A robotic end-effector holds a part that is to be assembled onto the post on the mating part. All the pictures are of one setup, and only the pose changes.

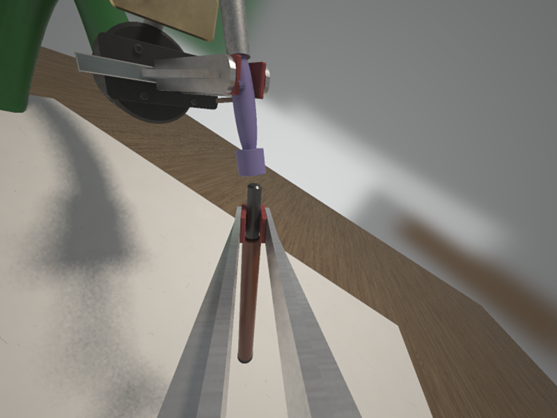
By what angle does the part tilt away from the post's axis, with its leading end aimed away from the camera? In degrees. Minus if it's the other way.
-6

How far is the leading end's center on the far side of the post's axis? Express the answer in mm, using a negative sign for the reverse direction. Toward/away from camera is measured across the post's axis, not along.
0

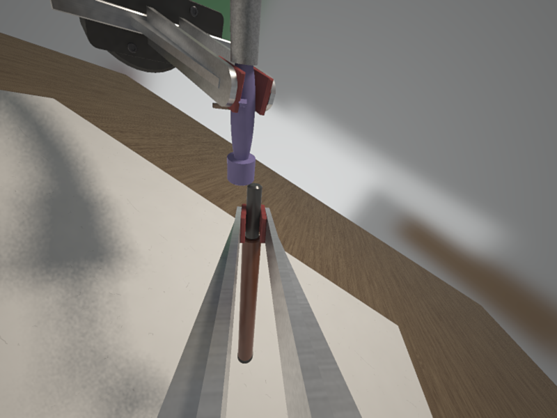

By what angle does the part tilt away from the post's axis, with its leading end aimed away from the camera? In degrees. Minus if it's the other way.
16

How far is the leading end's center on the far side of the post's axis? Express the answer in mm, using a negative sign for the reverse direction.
2

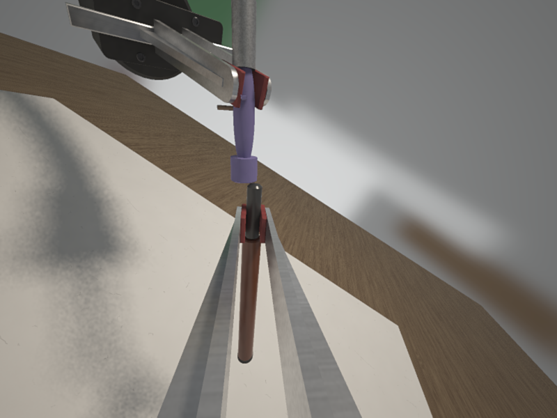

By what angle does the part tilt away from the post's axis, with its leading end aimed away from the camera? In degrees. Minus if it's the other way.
-1

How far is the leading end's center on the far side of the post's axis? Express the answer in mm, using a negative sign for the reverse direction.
4

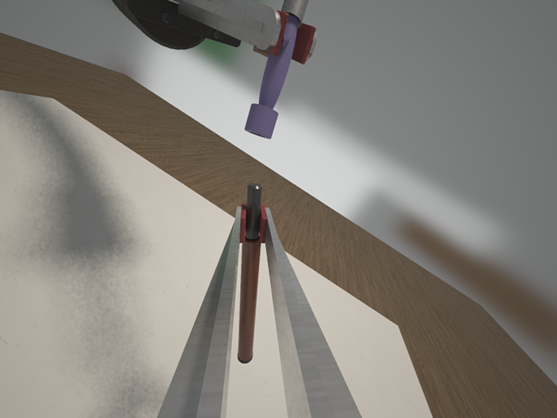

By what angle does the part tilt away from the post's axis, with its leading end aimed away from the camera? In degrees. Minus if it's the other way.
-10

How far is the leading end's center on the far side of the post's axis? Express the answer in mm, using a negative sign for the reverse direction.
3

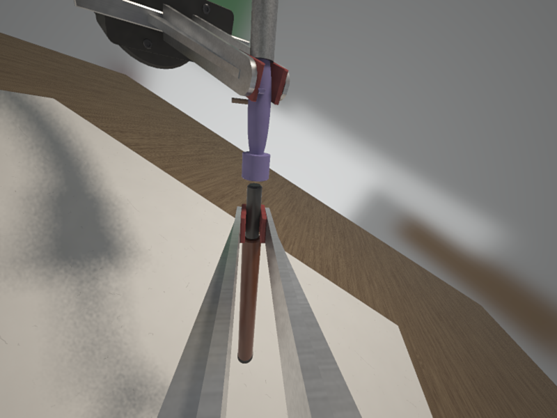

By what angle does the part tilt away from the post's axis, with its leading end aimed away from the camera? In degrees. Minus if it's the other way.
0

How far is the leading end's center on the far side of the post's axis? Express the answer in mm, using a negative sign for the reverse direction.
0

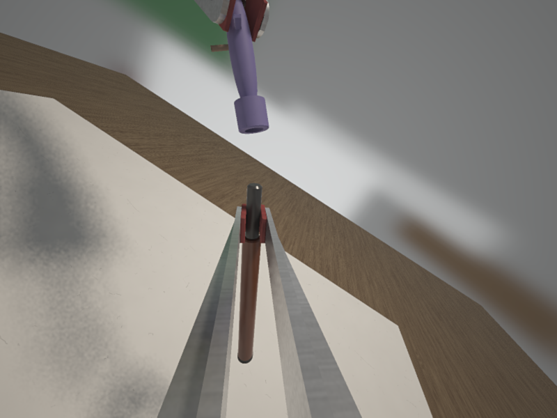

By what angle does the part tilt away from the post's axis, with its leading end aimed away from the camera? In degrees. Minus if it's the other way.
-16

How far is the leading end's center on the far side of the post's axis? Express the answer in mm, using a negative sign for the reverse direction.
-5
